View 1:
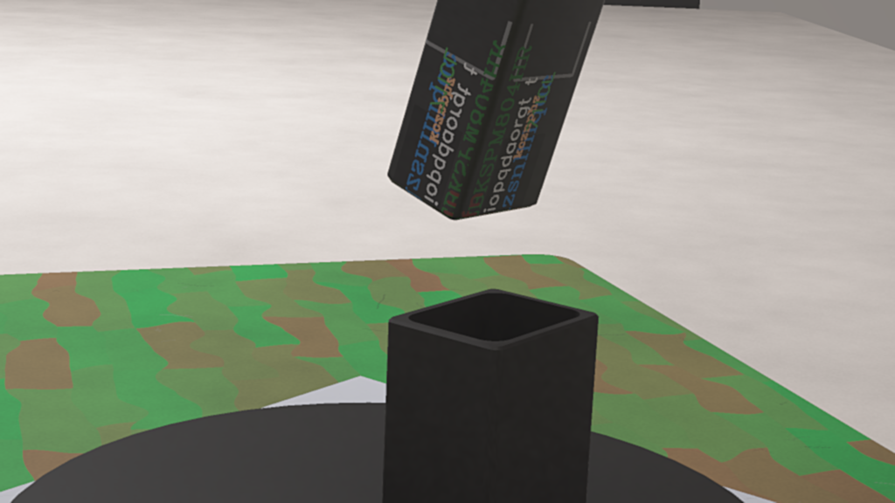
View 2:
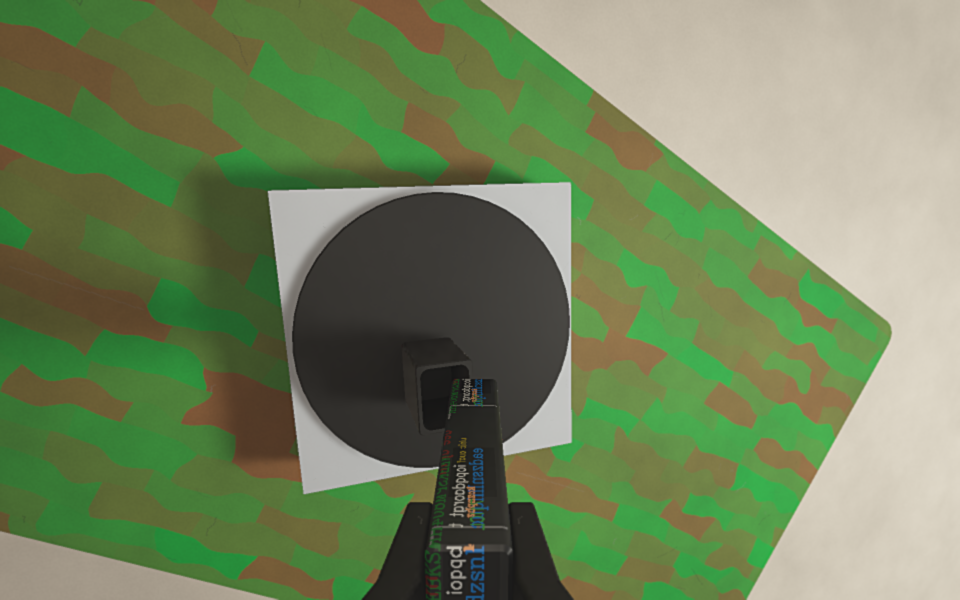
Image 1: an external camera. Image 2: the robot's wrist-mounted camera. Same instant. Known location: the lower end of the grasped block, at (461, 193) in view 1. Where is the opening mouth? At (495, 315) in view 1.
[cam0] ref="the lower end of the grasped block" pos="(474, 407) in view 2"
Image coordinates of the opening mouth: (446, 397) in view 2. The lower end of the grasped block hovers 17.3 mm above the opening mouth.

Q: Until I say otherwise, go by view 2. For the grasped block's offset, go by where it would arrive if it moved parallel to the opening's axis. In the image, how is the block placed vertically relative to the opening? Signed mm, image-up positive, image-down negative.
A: +2.8 mm
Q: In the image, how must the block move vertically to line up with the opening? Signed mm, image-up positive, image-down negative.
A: -2.8 mm
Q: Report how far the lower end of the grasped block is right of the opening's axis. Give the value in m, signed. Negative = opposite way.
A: 0.0050
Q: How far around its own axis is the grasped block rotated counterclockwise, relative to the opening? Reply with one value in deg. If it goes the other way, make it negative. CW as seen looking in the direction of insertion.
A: -2
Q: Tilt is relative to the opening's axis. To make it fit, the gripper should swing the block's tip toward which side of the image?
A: Left
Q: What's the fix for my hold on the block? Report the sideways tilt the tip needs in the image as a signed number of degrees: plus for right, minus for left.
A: -17°
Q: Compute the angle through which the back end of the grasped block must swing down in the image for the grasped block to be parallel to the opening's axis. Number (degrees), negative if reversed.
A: -1
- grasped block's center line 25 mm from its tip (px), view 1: (513, 28)
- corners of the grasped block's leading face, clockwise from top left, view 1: (388, 180), (470, 168), (532, 206), (452, 221)
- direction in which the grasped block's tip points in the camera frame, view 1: [-0.27, 0.88, 0.40]
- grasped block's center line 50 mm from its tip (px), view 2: (471, 503)
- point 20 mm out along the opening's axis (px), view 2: (461, 421)
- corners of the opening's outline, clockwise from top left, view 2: (419, 370), (468, 363), (471, 423), (423, 431)
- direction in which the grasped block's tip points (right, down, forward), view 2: [0.00, -0.20, 0.98]
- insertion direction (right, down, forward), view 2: [-0.29, -0.17, 0.94]
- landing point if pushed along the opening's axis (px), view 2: (460, 388)
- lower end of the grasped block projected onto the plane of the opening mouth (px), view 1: (456, 311)
